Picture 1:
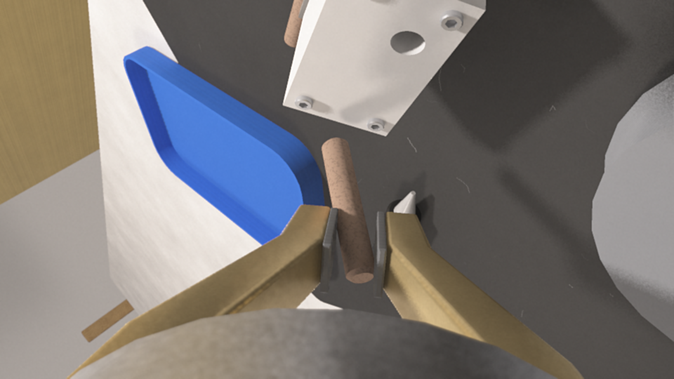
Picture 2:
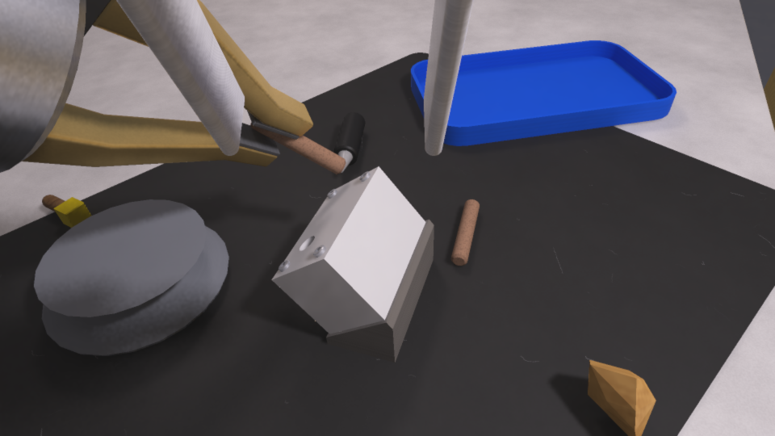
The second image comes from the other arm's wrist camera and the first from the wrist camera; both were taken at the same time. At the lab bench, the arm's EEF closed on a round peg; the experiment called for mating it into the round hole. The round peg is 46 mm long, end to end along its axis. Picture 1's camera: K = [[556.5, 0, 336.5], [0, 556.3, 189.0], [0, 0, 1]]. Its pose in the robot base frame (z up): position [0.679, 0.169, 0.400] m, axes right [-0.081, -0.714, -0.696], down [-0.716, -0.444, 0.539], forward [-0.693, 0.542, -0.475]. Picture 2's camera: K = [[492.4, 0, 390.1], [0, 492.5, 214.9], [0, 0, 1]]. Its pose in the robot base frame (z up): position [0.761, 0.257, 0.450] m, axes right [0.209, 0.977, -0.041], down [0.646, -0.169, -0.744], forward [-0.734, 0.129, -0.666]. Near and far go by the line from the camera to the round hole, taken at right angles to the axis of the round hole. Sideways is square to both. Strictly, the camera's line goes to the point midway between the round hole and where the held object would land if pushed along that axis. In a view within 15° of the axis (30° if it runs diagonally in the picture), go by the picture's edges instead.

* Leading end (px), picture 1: [334, 144]
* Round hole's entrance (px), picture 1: [407, 43]
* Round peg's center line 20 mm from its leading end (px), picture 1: [345, 197]
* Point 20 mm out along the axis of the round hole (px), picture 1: [399, 109]
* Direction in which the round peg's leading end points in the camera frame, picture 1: [-0.16, -0.81, 0.56]
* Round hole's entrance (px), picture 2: [307, 243]
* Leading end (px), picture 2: [342, 167]
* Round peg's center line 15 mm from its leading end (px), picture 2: [314, 152]
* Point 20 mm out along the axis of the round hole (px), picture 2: [274, 210]
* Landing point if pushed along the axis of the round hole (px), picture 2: [352, 179]
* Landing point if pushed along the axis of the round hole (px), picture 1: [338, 123]

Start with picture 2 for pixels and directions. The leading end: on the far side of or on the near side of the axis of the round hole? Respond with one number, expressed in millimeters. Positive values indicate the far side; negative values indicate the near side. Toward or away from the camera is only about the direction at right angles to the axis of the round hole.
+26.7

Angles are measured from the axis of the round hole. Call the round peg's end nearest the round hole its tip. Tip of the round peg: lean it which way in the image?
Left

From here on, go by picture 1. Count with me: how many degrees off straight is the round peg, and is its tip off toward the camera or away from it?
9 degrees, away from the camera.

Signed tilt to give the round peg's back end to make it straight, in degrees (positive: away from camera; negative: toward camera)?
+9°

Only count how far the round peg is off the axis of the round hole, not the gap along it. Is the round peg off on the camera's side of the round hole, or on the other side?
the other side

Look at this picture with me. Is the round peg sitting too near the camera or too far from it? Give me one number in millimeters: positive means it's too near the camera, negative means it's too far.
-40.8 mm
